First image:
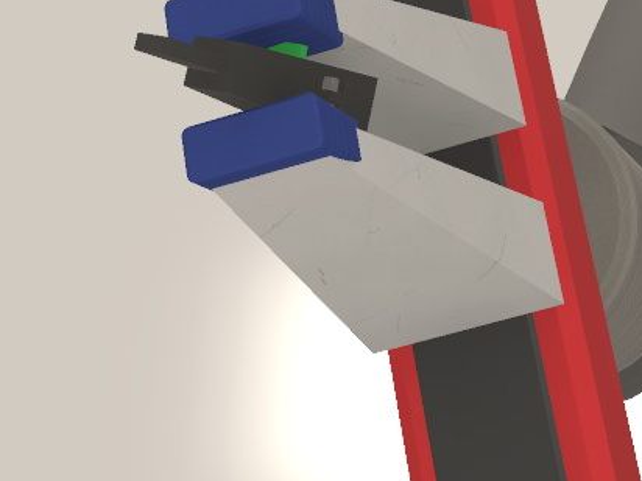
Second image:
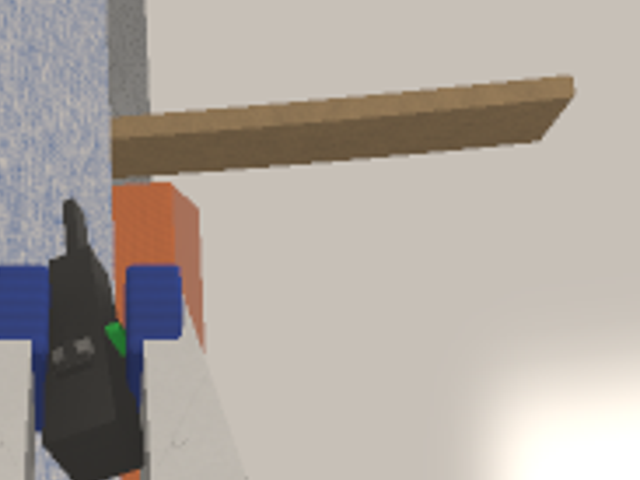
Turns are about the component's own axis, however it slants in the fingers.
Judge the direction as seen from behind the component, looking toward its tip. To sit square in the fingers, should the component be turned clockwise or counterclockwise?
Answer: Clockwise

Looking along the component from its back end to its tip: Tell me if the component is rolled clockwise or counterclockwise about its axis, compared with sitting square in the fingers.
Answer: Counterclockwise
